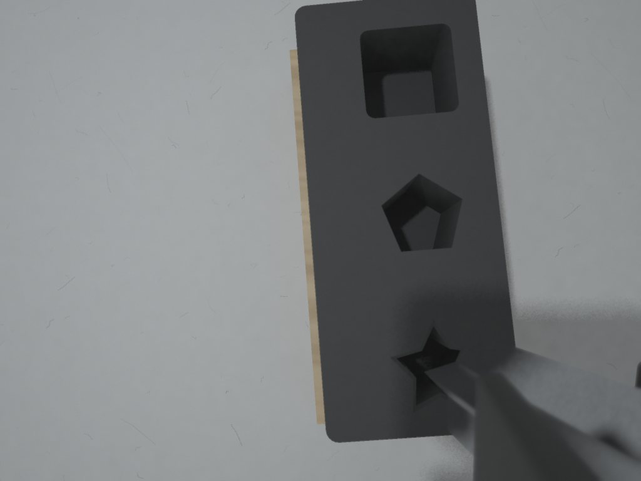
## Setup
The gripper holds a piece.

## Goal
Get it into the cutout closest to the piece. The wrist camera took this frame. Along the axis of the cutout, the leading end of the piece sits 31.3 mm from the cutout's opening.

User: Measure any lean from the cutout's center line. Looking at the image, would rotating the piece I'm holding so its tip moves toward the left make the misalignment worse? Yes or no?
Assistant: Yes

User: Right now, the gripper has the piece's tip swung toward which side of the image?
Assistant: Left

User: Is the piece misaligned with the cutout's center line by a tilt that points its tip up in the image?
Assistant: Yes

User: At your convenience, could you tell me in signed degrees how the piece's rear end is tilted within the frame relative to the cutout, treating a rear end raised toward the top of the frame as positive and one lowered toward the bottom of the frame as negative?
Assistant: -2°

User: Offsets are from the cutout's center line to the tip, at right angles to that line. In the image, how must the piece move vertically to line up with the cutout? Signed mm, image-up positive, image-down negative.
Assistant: -3 mm

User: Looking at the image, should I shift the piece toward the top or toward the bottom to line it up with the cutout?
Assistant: Shift it toward the bottom of the image.

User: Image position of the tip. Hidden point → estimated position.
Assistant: (471, 382)

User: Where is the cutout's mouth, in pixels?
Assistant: (438, 369)

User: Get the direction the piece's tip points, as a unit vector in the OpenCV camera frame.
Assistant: [-0.07, 0.06, 1.00]

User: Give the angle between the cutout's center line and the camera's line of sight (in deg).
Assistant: 16

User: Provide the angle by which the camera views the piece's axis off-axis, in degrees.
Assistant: 25

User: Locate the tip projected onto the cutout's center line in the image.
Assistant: (469, 396)

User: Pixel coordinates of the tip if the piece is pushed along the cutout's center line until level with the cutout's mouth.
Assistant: (439, 359)
